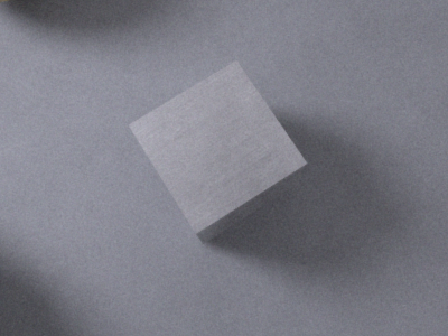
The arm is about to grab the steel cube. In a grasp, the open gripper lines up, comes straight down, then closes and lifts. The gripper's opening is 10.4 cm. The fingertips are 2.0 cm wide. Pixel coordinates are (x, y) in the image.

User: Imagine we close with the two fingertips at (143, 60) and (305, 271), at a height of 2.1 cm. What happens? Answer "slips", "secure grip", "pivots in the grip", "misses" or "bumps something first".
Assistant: secure grip
